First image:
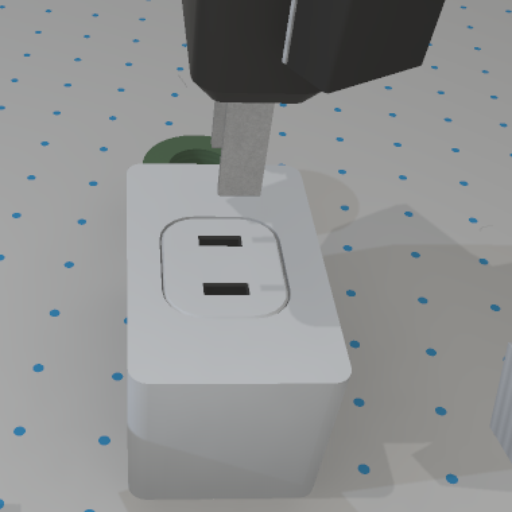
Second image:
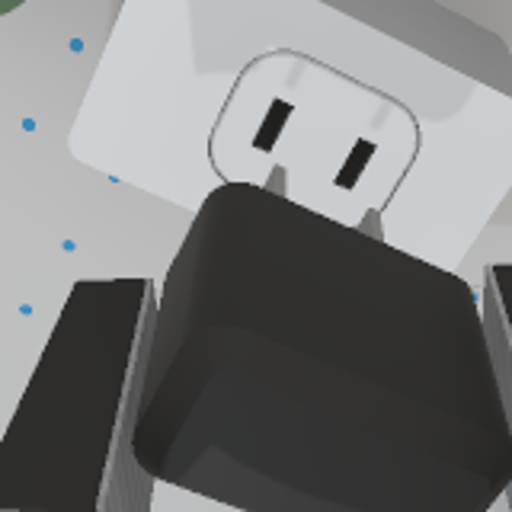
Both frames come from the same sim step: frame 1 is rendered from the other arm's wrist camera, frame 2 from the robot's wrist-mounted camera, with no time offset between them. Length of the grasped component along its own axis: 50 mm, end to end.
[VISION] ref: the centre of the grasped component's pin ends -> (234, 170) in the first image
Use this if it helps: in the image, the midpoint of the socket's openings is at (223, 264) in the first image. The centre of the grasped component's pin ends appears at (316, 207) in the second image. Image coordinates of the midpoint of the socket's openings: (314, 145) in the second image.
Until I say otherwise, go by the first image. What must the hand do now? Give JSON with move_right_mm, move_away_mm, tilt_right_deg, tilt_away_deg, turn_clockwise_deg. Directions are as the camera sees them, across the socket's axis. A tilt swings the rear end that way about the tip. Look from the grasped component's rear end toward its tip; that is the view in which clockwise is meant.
{"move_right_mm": 0.0, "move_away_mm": 0.0, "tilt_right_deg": 0, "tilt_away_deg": 0, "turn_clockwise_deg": 0}
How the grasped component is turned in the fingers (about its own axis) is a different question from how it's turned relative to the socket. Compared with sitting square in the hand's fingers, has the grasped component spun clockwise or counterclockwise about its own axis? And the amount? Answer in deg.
29° clockwise
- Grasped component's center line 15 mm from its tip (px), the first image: (245, 76)
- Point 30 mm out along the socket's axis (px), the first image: (242, 101)
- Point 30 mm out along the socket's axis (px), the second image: (318, 252)
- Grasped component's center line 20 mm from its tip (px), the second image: (319, 292)
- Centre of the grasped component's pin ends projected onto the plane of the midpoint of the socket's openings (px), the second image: (313, 145)
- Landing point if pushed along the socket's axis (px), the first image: (223, 264)
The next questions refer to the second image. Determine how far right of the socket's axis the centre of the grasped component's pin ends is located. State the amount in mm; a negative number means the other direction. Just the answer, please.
0.0
